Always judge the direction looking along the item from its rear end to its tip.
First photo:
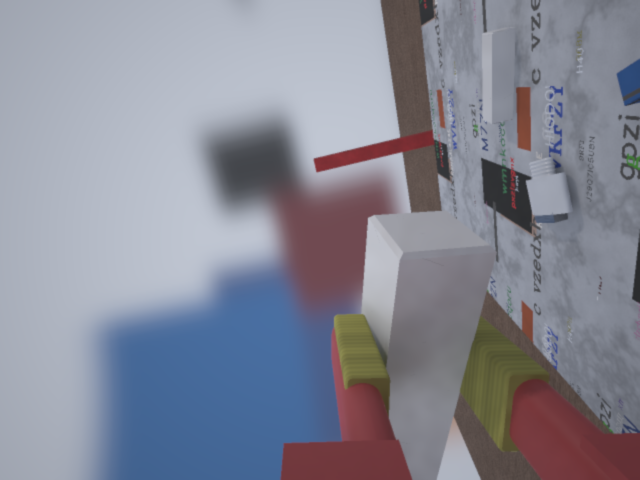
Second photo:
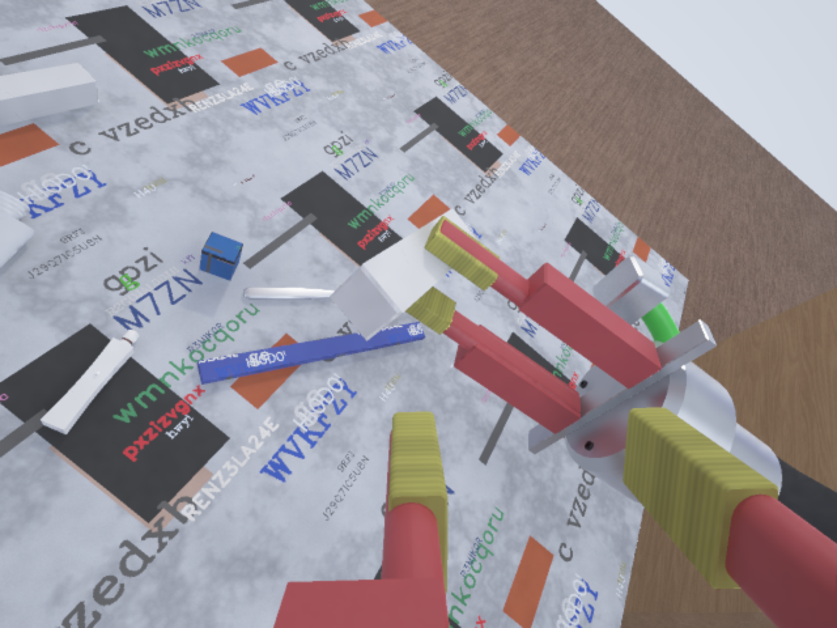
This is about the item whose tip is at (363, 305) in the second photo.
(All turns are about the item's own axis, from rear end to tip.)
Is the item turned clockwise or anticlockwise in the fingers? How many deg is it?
8° anticlockwise

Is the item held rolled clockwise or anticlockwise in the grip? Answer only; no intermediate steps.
Anticlockwise
